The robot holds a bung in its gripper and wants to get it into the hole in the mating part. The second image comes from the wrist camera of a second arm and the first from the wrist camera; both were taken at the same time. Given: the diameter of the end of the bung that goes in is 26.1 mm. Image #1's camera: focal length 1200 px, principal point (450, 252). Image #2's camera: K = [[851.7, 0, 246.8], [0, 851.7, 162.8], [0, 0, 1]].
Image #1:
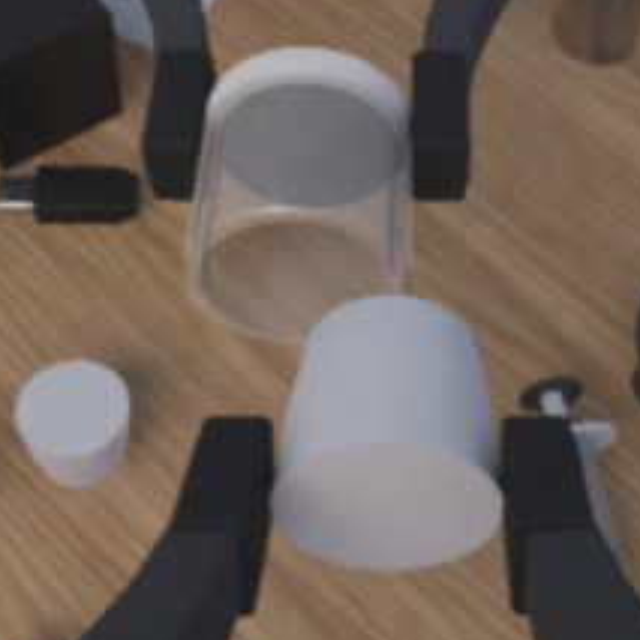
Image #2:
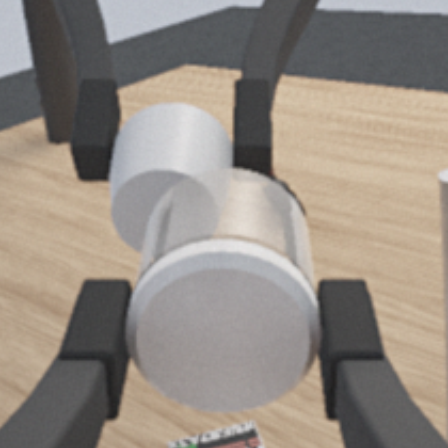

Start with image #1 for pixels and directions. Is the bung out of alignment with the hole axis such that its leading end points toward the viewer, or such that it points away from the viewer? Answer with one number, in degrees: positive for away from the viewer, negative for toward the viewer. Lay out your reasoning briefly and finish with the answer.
Leading end at (391, 351)
20 mm back along its center line: (387, 478)
If it were straight, that would be at (388, 486)
The difference has a component of 7.7 px toward the viewer
At about 3.91 px/mm, that's 7.7 / 3.91 = 2.0 mm
Its back end leans asin(2.0 / 20) = 6° that way, so its leading end points away from the viewer
Final answer: 6
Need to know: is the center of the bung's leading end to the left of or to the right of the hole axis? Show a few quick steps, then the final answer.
Leading end at (391, 351), hole at (297, 283)
Gap along the axis ≈ 11.2 mm
Pushed straight in, it lands at (392, 284)
Its miss has a component of 95.2 px to the right
Scale that way ≈ 7.25 px/mm
Offset = 95.2 / 7.25 = 13.1 mm
Final answer: right
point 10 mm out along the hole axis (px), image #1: (292, 342)
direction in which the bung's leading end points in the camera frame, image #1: [-0.01, -0.71, 0.70]
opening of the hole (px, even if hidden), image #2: (227, 241)
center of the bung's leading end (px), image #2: (164, 215)
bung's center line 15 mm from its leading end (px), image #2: (170, 178)
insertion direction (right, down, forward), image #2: [0.00, 0.41, -0.91]
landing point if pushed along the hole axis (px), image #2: (159, 242)
